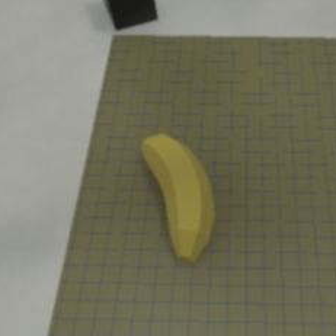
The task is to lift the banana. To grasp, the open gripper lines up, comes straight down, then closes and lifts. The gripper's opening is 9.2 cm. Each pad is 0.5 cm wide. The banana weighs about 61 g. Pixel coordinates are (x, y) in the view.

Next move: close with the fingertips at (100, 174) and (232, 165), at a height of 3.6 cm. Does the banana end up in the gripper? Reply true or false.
false
